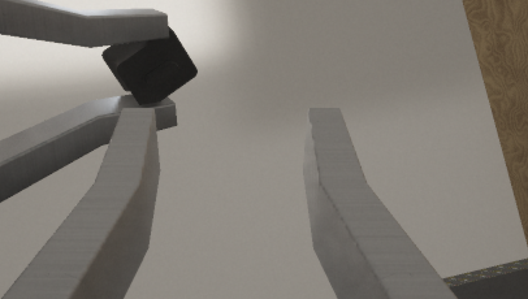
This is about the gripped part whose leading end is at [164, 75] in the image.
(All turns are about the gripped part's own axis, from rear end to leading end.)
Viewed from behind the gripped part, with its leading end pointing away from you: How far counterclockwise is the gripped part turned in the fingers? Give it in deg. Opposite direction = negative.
-27
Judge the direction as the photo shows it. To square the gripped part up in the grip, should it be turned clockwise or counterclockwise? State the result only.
clockwise
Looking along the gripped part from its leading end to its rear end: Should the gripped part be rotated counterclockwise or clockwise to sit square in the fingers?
clockwise
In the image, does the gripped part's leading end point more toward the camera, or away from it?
toward
